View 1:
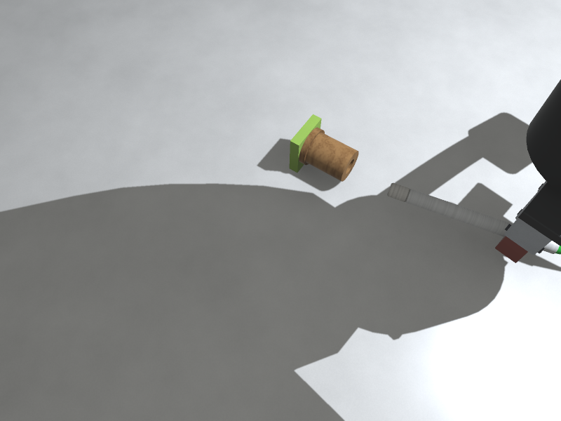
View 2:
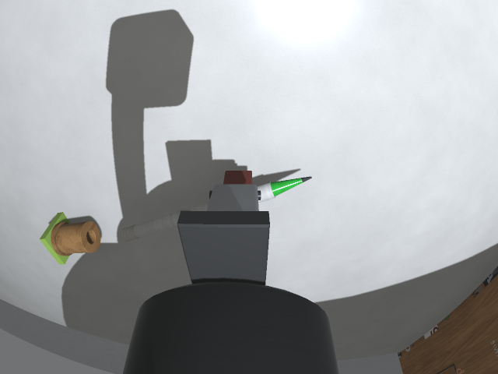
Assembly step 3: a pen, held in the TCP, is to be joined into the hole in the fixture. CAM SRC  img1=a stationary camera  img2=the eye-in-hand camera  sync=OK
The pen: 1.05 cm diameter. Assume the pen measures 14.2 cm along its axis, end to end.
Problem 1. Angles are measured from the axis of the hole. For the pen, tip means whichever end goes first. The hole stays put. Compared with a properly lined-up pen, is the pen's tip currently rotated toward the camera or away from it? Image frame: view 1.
The tip is rotated 6° toward the camera.
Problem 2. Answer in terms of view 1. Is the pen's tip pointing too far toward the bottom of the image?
Yes
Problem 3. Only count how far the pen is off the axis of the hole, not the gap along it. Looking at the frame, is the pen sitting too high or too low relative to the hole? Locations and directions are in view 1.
Too low
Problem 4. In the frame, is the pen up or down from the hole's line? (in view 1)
It's down from the line in the frame.
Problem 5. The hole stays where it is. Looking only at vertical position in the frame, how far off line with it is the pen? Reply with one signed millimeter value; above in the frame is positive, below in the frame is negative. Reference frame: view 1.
-1.3 mm
